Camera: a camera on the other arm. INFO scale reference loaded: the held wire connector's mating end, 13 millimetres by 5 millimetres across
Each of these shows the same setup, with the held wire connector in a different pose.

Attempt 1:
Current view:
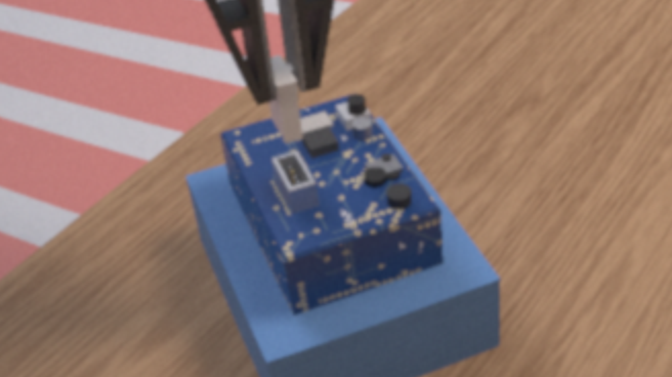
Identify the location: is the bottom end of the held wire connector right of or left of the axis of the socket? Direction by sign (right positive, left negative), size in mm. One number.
0.0
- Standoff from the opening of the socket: 15.0 mm

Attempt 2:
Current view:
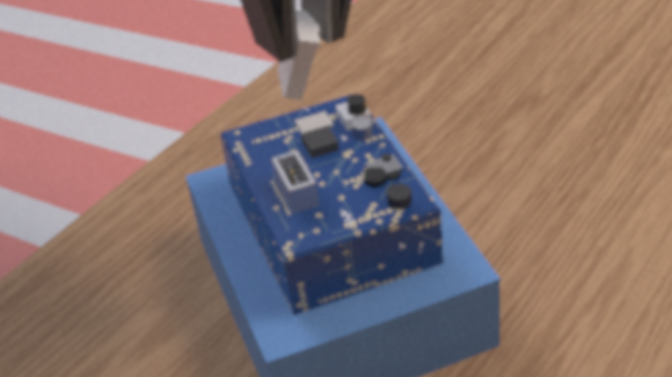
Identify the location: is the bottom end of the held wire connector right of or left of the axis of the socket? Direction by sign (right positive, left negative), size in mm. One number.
2.3
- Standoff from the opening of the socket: 29.2 mm

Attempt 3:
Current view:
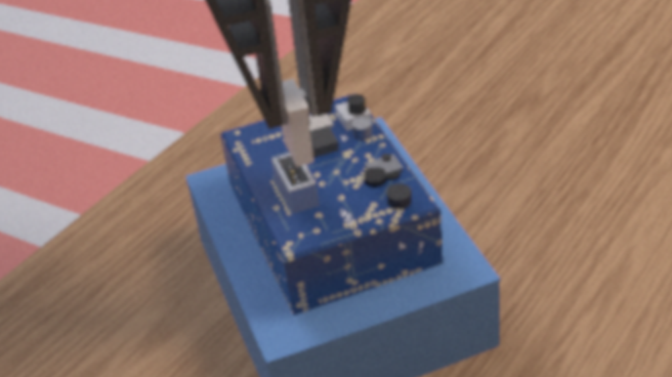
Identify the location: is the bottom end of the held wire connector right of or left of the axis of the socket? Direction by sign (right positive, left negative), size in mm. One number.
2.3
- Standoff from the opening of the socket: 7.8 mm

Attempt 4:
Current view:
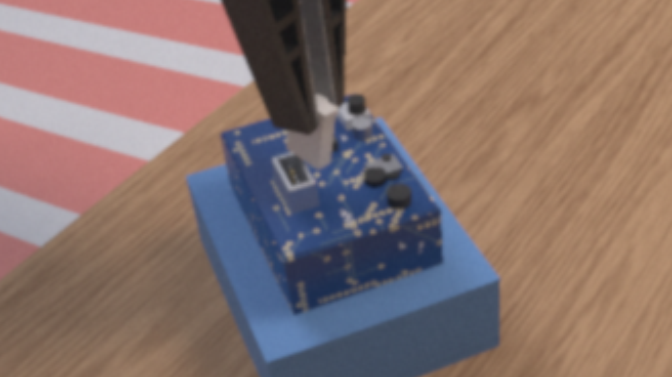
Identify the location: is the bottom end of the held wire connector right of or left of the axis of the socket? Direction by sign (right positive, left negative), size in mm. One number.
4.9
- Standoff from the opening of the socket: 1.1 mm

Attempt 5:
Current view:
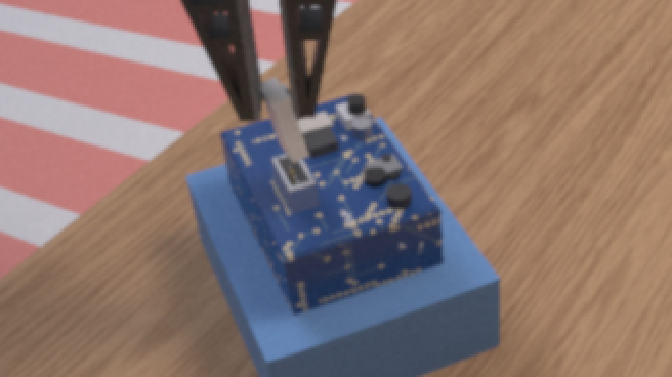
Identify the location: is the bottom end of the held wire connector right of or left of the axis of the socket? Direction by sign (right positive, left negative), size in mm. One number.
1.1
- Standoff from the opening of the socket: 9.8 mm

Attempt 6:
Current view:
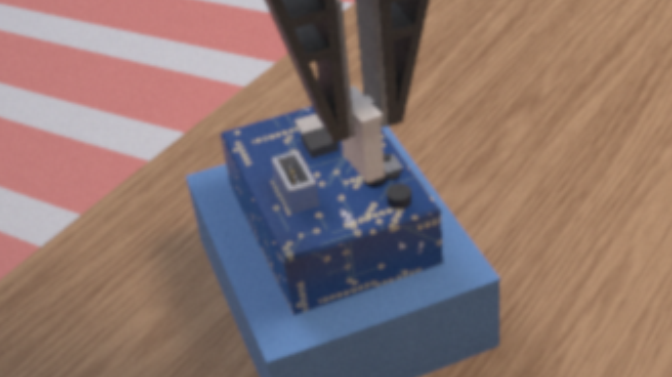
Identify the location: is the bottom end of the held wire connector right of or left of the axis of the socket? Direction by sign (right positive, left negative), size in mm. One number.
19.3
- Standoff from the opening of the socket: 20.8 mm

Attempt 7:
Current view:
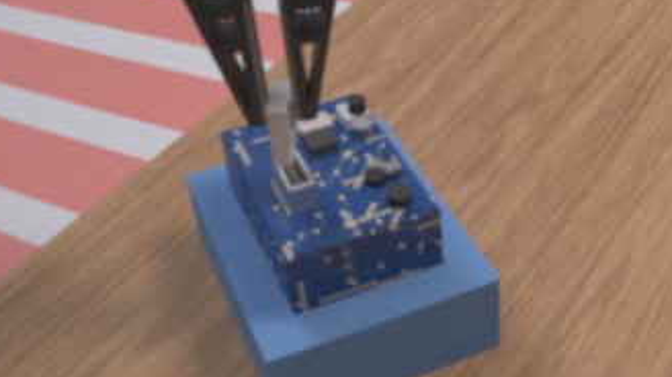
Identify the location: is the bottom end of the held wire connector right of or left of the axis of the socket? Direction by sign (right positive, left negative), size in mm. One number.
-1.5
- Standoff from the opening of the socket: 6.9 mm
